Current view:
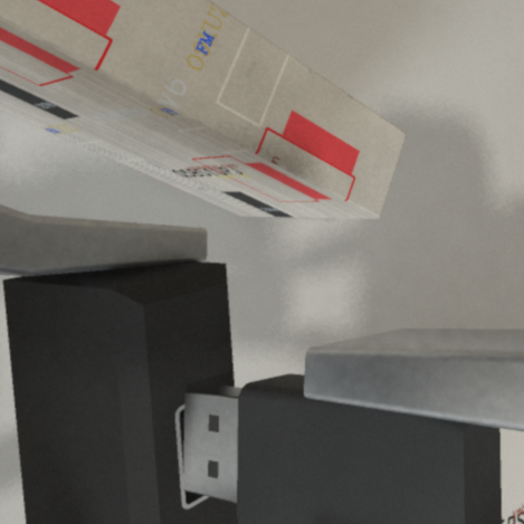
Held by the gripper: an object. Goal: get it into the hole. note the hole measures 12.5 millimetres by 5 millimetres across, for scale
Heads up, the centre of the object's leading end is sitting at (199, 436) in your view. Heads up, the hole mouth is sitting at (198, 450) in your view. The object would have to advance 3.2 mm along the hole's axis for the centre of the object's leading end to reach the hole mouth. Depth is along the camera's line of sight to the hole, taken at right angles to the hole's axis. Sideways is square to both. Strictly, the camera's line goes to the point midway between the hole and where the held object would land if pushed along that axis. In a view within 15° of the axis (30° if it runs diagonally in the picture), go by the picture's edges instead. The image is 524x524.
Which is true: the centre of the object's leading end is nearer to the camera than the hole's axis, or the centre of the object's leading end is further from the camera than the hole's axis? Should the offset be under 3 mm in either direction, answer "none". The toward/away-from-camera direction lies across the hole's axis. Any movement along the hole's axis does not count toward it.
Nearer

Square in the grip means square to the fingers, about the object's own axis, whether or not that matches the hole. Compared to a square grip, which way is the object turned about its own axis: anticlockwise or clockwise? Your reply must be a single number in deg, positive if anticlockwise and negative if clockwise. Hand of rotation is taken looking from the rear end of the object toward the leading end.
0

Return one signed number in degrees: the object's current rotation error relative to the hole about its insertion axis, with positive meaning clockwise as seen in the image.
9

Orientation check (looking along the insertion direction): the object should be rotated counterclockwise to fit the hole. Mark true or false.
True

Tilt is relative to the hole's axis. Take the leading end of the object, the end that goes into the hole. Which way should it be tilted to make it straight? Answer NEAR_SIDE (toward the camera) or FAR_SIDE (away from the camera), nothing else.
NEAR_SIDE

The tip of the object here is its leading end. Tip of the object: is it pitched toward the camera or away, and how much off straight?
Away, 5°

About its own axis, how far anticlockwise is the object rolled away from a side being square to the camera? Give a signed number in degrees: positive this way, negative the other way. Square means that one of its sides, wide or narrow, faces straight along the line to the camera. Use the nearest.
21

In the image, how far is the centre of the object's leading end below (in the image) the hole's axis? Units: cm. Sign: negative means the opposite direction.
-0.2

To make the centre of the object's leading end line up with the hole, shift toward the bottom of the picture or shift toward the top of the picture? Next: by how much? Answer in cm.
0.2 cm down

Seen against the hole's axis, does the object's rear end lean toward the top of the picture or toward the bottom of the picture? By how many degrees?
1° up

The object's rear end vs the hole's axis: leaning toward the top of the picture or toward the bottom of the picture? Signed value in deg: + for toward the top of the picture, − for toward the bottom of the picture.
1

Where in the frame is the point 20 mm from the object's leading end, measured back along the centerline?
(315, 456)

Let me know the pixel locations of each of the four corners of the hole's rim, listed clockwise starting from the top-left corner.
(178, 411), (210, 397), (217, 487), (185, 506)

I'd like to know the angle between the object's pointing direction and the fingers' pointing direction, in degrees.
5

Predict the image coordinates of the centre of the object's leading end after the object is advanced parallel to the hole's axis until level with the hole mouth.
(181, 432)

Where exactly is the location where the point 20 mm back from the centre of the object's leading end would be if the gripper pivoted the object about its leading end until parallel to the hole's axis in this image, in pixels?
(324, 462)
